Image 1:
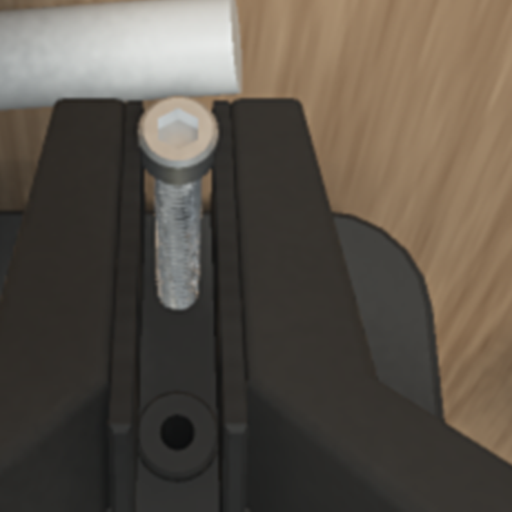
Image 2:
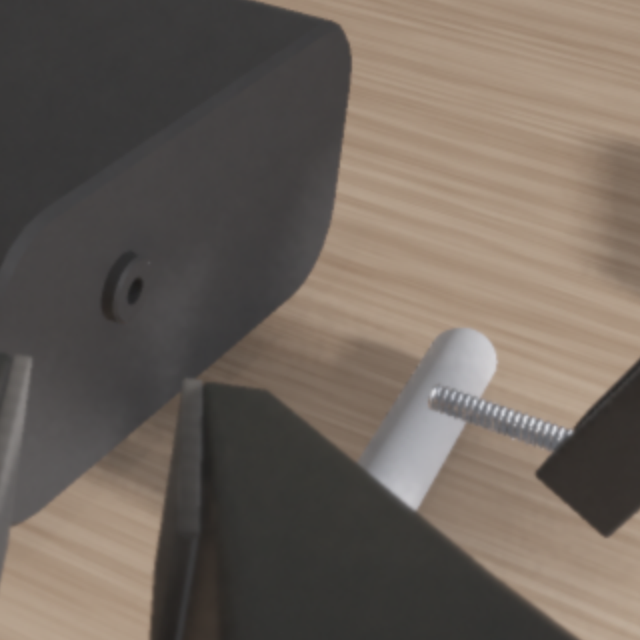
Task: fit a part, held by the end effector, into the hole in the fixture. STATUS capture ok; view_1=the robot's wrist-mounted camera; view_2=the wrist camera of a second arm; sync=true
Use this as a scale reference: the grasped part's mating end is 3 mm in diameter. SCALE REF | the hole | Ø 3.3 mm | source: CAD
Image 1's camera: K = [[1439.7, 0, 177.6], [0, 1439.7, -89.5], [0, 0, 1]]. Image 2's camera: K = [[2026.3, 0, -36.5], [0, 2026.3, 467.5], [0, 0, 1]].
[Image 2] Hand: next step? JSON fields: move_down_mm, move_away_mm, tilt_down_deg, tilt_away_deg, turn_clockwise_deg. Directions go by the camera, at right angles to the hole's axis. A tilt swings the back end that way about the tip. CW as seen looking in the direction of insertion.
{"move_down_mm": 0.0, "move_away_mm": 0.0, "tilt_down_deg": 0, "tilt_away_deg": 0, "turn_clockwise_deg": 0}
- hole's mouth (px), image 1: (177,432)
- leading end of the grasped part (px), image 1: (178,291)
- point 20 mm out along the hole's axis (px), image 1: (177,362)
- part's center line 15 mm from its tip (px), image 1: (178,205)
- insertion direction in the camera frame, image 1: [0.00, 0.58, 0.81]
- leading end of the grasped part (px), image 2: (433,395)
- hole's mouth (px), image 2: (135,291)
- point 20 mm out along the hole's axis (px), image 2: (296,347)
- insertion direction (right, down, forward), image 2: [-0.82, -0.34, 0.47]
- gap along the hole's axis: 35.7 mm
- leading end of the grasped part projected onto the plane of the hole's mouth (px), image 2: (134,291)
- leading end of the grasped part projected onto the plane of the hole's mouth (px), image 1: (178,432)
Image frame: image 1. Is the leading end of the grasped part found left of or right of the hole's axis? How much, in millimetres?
0.1 mm right
